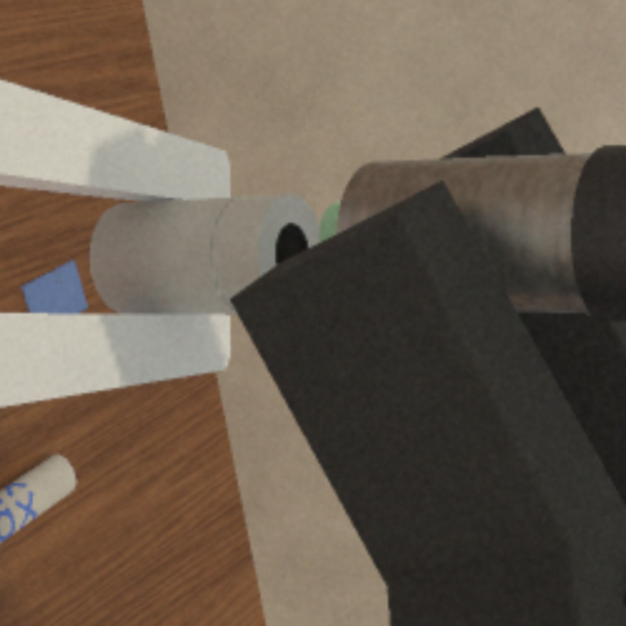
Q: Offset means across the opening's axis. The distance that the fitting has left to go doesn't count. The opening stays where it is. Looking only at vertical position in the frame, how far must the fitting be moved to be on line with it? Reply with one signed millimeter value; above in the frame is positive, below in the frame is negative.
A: -1.9 mm
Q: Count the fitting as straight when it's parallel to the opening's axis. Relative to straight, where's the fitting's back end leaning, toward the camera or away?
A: It's leaning toward the camera.
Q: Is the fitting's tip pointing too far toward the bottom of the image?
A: No
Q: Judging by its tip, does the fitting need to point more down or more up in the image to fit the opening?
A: down
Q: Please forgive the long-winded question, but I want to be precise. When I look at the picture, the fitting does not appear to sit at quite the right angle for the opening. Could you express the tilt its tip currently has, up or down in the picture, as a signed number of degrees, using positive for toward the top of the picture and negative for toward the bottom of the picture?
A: +1.7°
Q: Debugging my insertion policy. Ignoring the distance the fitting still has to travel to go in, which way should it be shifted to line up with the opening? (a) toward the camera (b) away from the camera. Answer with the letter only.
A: b
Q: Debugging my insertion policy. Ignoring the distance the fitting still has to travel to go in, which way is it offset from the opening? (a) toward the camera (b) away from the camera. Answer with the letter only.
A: a
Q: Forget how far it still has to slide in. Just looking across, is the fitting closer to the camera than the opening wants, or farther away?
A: closer
